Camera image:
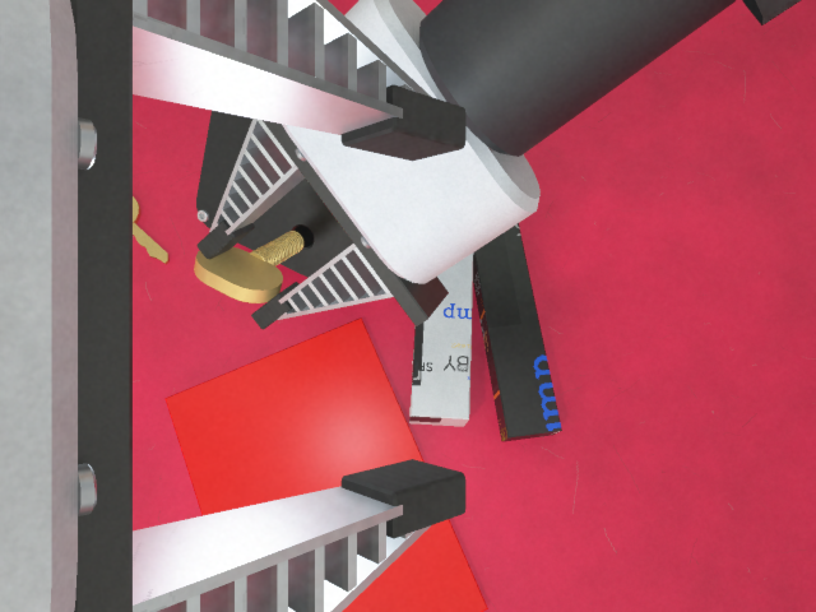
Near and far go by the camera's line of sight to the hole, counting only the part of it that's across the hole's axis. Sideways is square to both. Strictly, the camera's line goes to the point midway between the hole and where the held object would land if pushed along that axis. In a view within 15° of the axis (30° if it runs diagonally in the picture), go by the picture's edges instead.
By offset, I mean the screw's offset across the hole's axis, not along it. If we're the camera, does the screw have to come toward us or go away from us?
away from us

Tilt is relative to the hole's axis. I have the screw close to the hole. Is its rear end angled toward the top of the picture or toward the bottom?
Top

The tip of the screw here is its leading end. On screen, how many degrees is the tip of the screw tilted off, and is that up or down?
1.6°, down
